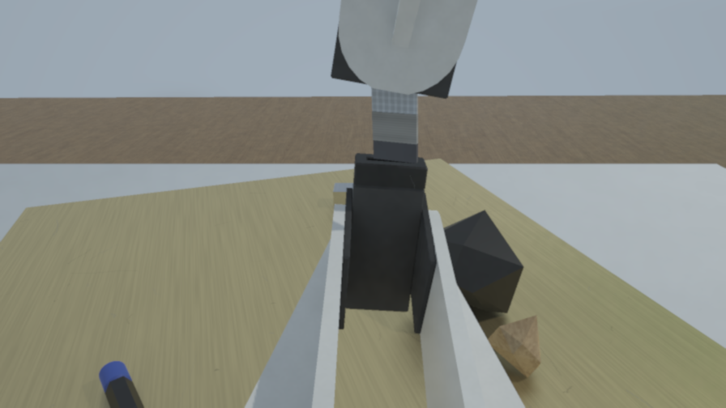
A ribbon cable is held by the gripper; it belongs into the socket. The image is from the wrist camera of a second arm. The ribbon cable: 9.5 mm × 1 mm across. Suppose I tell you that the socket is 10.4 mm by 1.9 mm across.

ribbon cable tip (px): (395, 160)
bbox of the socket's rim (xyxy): [367, 157, 414, 162]
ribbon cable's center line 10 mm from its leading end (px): (394, 112)
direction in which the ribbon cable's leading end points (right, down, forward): [0.05, 0.91, 0.42]
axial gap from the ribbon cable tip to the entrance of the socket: 2.5 mm
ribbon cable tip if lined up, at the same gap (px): (391, 149)

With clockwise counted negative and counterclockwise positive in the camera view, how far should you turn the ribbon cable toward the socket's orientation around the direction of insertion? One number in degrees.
+27°

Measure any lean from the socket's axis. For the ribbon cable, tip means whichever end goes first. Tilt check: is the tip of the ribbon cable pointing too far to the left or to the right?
right

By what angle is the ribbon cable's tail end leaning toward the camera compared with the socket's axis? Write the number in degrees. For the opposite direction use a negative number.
1

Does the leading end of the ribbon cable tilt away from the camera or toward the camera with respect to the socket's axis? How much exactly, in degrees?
1° away

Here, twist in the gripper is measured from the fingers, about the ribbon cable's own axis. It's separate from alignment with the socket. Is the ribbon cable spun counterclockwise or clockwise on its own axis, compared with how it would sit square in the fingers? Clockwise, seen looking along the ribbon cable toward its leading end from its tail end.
clockwise

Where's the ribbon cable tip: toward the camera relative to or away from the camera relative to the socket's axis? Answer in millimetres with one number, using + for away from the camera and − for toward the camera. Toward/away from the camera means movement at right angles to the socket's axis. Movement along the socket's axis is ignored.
-7.0
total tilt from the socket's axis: 7°
